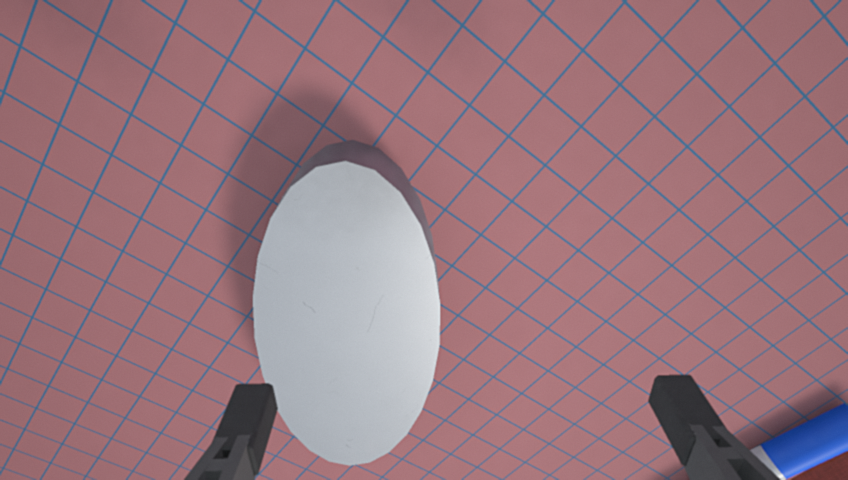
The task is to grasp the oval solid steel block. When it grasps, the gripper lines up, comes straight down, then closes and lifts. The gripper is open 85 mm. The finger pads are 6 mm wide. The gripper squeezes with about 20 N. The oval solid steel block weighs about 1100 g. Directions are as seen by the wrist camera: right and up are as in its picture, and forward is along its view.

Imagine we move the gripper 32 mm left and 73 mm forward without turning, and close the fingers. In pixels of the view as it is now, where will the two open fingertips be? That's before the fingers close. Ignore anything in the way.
[247, 335] and [475, 331]

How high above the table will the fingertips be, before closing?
12 mm

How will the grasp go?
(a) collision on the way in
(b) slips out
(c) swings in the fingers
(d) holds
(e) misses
d
